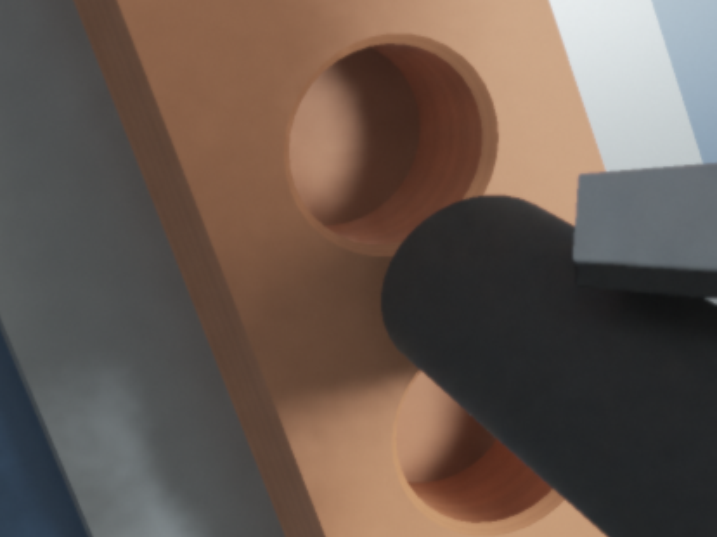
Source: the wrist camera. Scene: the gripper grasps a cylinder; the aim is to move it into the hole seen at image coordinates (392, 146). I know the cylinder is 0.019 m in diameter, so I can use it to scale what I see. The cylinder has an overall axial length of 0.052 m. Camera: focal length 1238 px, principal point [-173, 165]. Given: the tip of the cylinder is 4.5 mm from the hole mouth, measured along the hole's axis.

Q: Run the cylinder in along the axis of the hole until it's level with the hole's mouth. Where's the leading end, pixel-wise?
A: [449, 277]

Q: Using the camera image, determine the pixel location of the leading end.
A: [476, 287]

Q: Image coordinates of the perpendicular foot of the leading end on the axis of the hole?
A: [417, 151]

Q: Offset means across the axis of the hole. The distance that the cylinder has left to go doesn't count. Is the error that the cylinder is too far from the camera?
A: Yes

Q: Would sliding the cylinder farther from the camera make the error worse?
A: Yes

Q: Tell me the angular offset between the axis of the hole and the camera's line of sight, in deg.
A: 30

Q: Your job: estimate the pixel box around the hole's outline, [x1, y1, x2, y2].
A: [294, 43, 488, 246]

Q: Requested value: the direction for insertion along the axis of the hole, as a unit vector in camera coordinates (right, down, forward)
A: [-0.09, -0.13, 0.99]

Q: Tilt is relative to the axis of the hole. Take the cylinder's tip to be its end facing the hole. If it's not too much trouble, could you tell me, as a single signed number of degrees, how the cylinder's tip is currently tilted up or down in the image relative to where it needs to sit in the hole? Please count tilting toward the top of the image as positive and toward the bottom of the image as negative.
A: +10°

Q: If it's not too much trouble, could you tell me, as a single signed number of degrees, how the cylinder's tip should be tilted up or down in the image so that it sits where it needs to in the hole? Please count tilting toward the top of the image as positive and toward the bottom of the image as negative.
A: -10°

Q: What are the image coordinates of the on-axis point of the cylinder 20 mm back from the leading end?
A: [613, 384]
